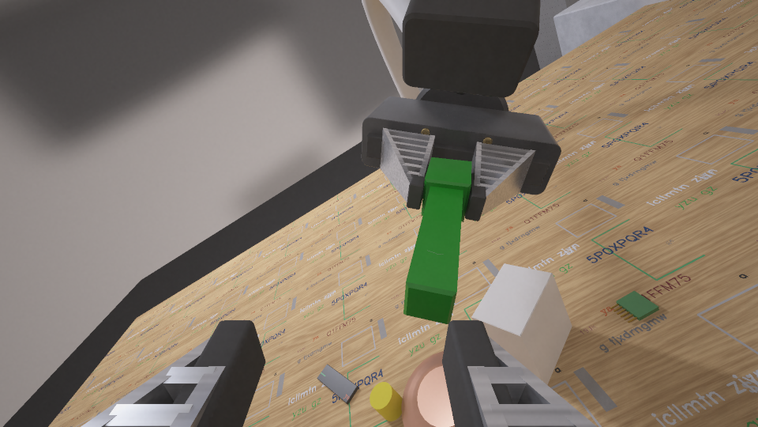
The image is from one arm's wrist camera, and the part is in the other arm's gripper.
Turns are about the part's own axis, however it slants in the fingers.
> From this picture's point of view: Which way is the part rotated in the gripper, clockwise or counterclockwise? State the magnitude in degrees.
Counterclockwise, 3 degrees
